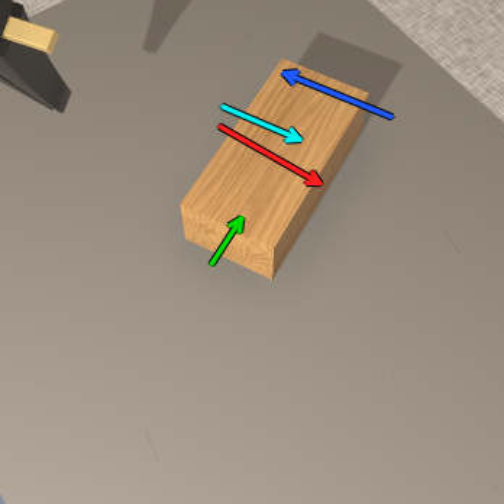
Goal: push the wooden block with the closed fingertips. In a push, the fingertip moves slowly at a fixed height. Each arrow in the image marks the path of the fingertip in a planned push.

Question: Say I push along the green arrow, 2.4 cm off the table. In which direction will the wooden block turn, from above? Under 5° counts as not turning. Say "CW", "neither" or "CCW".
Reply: neither
